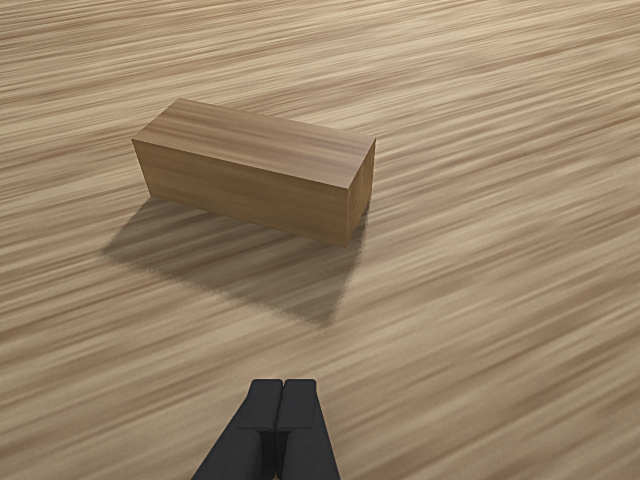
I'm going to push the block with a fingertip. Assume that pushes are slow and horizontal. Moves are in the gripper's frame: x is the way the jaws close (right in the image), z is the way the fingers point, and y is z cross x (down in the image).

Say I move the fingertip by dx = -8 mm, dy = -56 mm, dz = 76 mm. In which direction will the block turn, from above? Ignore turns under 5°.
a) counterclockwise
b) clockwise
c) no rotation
a
